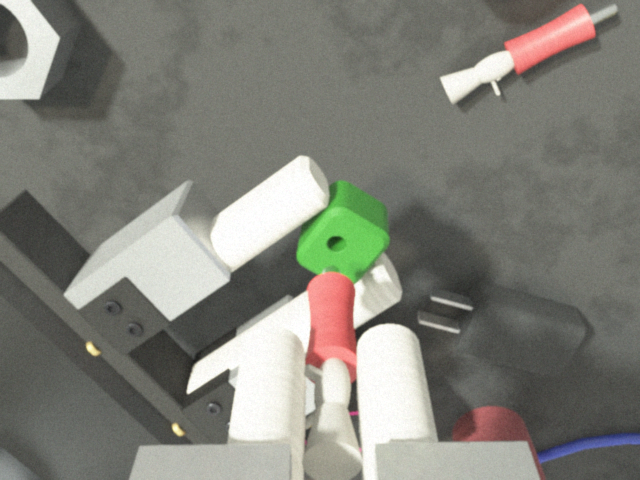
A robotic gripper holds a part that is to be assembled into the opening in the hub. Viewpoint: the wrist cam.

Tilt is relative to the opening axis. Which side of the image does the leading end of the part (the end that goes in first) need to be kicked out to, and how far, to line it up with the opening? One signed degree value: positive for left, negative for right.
-3°
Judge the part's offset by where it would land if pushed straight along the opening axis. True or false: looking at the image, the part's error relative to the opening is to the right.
False
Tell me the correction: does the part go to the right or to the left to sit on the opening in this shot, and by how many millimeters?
To the right, 0.7 millimeters
